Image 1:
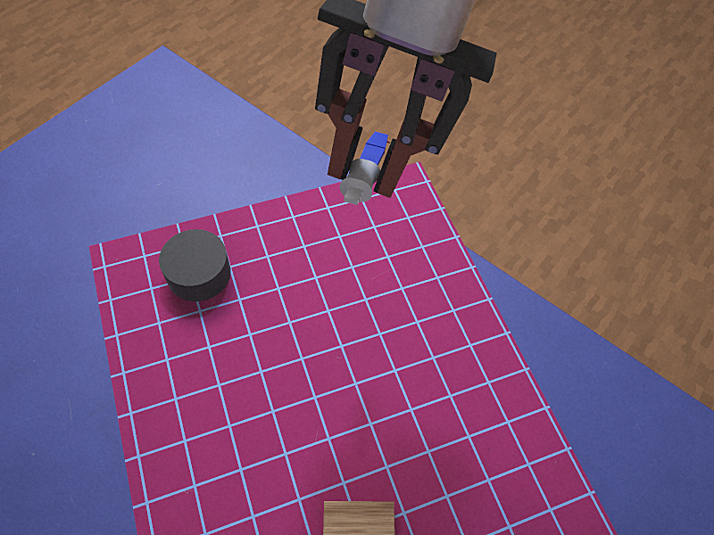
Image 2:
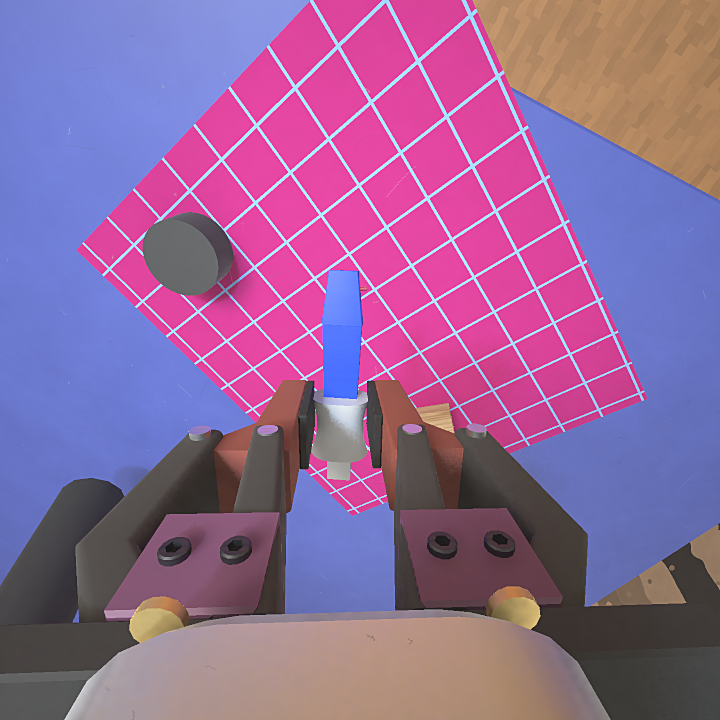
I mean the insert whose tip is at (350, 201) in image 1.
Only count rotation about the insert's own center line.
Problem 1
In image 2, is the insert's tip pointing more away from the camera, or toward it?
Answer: Away
